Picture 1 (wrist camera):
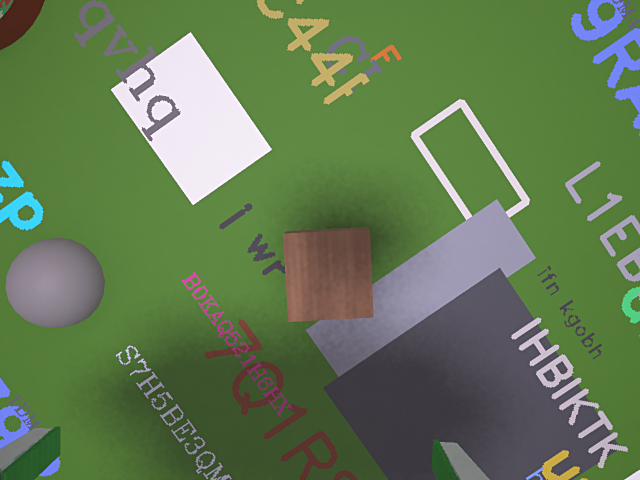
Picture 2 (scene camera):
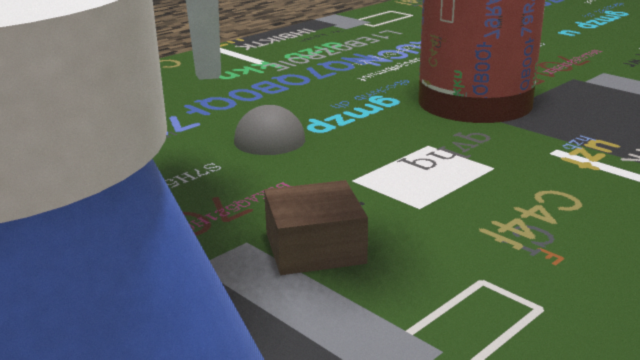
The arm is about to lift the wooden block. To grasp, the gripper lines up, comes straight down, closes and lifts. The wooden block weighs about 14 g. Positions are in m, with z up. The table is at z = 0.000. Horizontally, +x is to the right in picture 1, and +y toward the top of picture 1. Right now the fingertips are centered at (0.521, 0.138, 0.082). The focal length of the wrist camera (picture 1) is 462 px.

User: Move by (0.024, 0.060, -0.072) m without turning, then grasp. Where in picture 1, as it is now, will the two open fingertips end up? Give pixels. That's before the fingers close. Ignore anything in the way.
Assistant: (215, 204) and (449, 213)

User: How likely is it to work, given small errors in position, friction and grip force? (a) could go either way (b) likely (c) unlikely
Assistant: c

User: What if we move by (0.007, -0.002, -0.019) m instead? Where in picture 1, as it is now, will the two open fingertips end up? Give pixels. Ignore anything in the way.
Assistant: (120, 414) and (439, 425)

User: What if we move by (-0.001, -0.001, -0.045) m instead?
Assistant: (129, 378) and (397, 387)

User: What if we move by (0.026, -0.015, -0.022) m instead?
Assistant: (189, 452) and (499, 463)
